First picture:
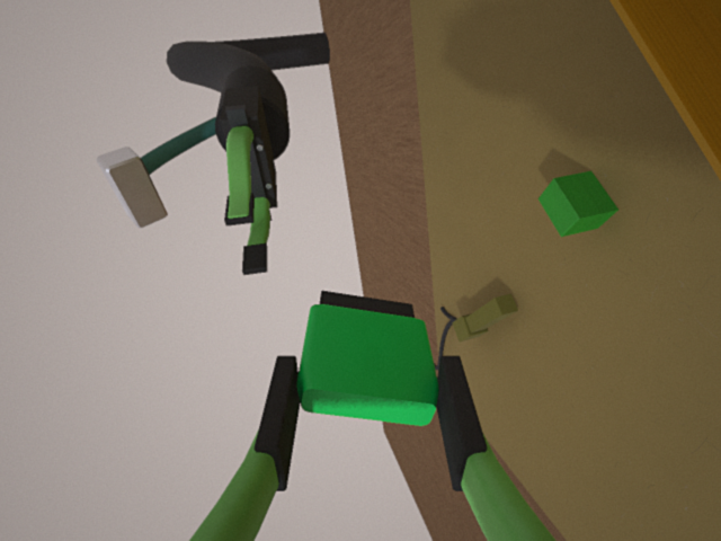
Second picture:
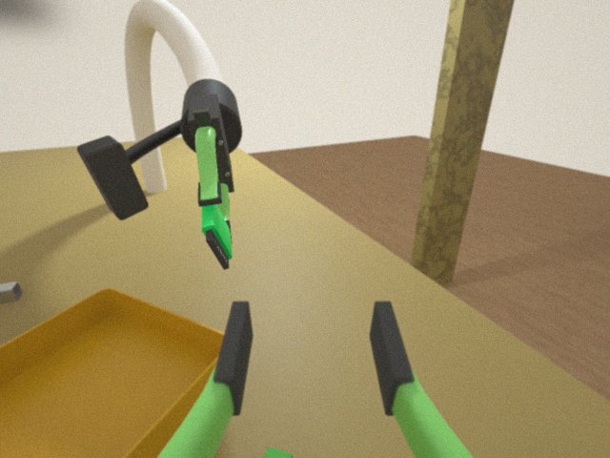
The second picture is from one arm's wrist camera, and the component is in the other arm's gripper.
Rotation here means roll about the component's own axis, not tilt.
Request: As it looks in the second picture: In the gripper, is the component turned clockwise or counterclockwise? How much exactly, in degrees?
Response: 11° counterclockwise

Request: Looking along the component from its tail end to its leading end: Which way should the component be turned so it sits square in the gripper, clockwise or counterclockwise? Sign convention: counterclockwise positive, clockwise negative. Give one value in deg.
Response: 11

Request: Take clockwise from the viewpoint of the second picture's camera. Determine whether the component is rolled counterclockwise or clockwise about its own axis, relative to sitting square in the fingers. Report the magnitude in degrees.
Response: 11° counterclockwise

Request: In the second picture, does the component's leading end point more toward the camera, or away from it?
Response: toward

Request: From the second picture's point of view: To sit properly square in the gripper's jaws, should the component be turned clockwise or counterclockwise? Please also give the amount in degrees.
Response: 11° clockwise
